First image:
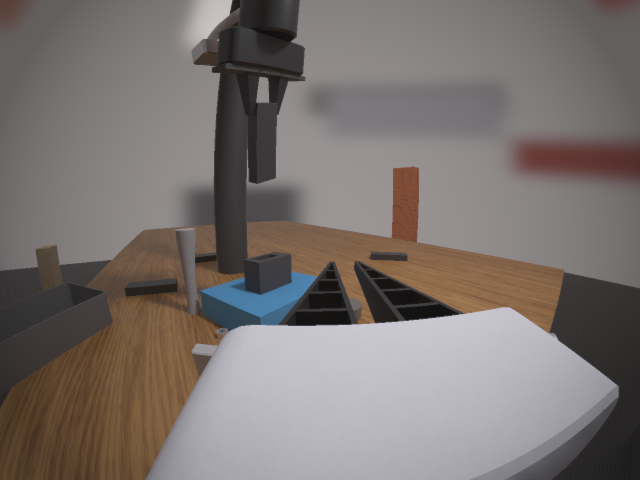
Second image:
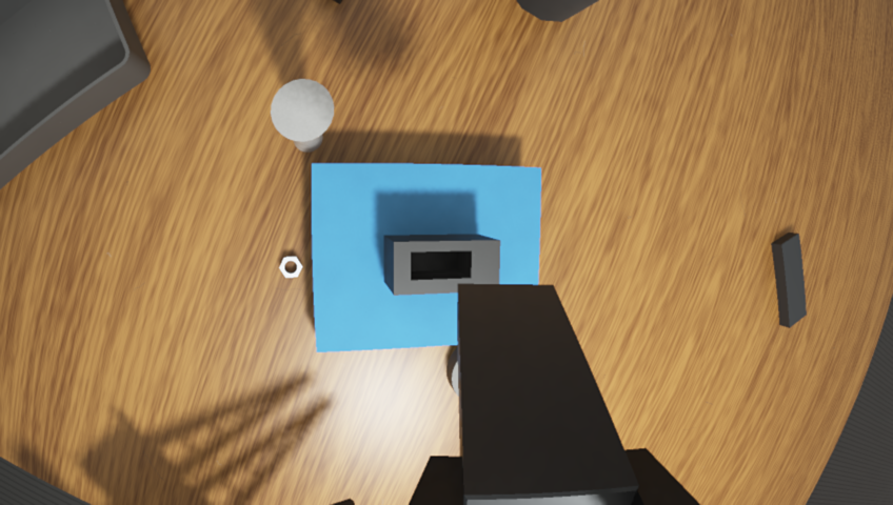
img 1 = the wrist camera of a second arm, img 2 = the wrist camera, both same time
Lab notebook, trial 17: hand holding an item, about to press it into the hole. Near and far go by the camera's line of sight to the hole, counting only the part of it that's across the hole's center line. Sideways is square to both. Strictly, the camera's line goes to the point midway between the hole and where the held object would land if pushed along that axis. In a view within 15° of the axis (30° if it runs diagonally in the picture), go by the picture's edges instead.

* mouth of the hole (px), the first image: (265, 257)
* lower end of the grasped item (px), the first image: (262, 180)
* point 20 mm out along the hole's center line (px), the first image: (264, 241)
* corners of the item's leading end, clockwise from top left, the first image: (249, 182), (267, 176), (275, 178), (257, 184)
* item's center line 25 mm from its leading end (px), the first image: (262, 160)
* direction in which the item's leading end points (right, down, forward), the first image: [-0.06, 0.88, 0.48]
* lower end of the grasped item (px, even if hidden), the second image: (504, 302)
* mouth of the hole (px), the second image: (441, 265)
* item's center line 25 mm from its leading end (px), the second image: (512, 339)
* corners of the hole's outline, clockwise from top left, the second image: (410, 252), (471, 250), (471, 278), (410, 280)
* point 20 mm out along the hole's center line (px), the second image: (451, 271)
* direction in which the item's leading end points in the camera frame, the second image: [0.01, -0.35, 0.94]
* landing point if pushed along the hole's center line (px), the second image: (439, 263)
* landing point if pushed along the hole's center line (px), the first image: (263, 257)
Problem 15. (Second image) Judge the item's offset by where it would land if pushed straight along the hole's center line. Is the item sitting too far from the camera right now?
No
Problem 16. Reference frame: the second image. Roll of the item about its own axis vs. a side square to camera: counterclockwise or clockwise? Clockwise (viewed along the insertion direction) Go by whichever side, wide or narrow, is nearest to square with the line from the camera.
clockwise
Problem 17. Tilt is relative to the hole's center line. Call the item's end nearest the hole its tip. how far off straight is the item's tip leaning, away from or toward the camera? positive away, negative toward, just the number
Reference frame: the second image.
+6°
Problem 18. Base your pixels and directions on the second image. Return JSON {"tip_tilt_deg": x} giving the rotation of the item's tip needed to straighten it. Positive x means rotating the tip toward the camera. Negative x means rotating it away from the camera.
{"tip_tilt_deg": 6}
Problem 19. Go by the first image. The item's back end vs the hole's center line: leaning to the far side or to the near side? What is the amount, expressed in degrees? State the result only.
near side, 20°
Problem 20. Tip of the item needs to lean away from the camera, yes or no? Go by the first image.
No
